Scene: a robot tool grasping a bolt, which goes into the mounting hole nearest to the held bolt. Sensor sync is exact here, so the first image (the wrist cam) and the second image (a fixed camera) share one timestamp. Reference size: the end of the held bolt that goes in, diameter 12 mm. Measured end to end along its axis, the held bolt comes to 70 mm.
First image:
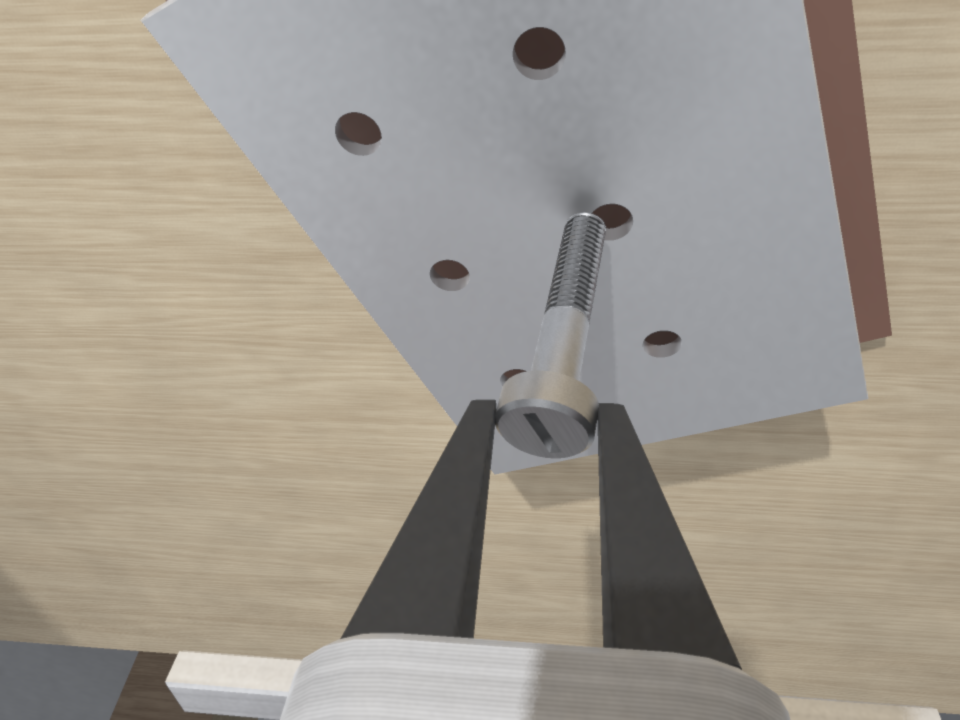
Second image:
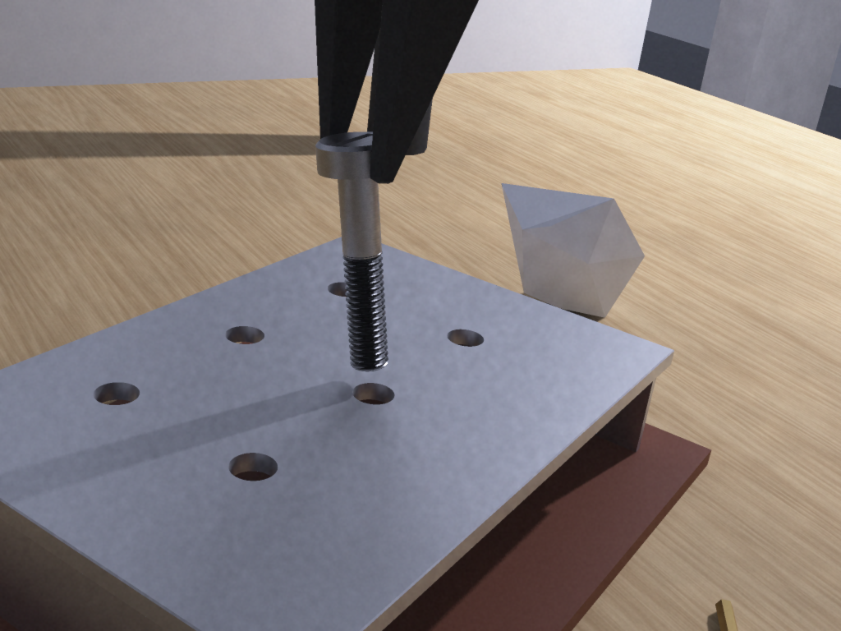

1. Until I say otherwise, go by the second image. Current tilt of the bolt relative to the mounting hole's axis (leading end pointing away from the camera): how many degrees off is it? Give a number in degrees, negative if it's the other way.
-4

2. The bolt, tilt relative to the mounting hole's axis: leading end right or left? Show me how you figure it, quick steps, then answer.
Leading end at x=369, y=364
50 mm back along its center line: x=359, y=207
If it were straight, that would be at x=384, y=212
The difference has a component of 25.6 px left
At about 3.46 px/mm, that's 25.6 / 3.46 = 7.4 mm
Its rear end leans asin(7.4 / 50) = 9° that way, so its leading end points right
Answer: Right

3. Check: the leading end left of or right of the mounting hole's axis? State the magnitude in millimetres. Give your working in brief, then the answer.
Leading end at x=369, y=364, mounting hole at x=373, y=393
Gap along the axis ≈ 6.0 mm
Pushed straight in, it lands at x=367, y=380
Its miss has a component of 6.9 px left
Scale that way ≈ 3.24 px/mm
Offset = 6.9 / 3.24 = 2.1 mm
Answer: Left, 2.1 mm

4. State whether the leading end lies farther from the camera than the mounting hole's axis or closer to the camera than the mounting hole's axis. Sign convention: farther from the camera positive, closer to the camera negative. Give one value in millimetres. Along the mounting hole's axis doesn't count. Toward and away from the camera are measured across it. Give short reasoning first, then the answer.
The second image: leading end at x=369, y=364, mounting hole at x=373, y=393
The first image: leading end at x=585, y=228, mounting hole at x=610, y=222
Let g be the gap along the axis, d the offset away from the second image's camera, and s the offset to the right in the second image
s ≈ -2.1 mm
In the second image it looks 8.9 mm out along the axis: 0.86 g + 0.5 d = 8.9
In the first image it looks 0.9 mm out along the axis: 0.58 g - 0.52 d - 0.63 s = 0.9
Solving: g = 6.0 mm, d = 7.5 mm
Answer: +7.5

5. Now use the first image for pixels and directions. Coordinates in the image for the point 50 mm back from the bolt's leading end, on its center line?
x=557, y=364

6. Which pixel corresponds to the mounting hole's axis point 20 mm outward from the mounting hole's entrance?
x=613, y=265

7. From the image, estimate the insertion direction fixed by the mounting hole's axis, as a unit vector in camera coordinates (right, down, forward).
[0.10, -0.72, 0.69]

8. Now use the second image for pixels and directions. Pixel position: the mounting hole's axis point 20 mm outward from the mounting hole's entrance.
x=379, y=335

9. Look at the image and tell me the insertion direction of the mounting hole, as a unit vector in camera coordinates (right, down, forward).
[-0.11, 0.90, 0.43]

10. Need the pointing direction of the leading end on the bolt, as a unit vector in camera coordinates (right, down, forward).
[0.04, 0.93, 0.37]

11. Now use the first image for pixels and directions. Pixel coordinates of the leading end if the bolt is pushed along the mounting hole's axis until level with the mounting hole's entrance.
x=585, y=215
